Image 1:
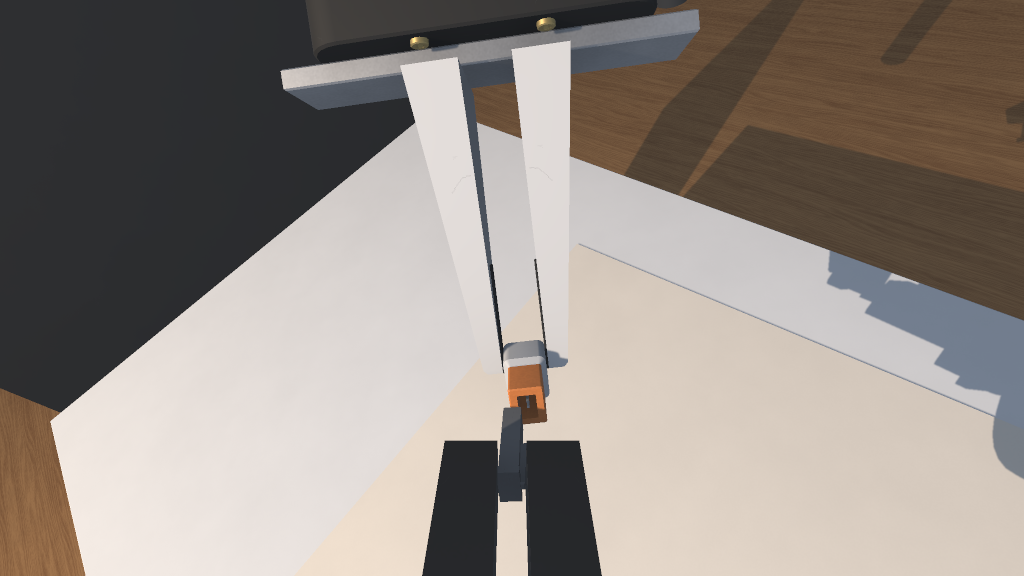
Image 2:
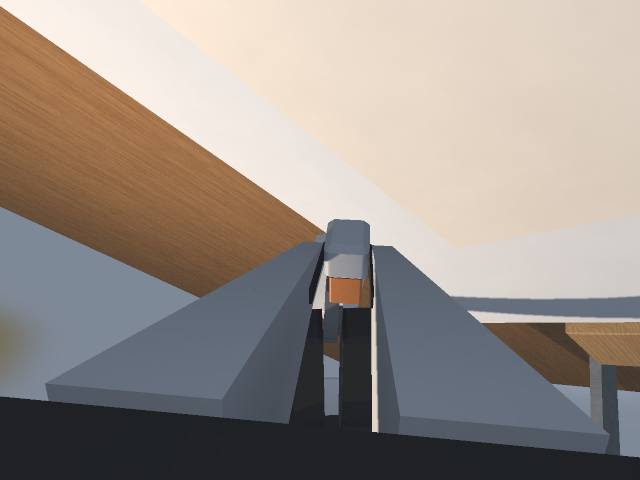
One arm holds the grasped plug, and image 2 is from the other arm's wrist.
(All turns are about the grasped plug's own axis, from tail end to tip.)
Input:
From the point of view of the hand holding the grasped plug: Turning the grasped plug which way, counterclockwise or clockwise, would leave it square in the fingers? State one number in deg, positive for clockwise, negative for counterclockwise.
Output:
5
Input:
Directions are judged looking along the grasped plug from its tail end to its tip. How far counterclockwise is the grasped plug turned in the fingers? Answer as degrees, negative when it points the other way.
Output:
5
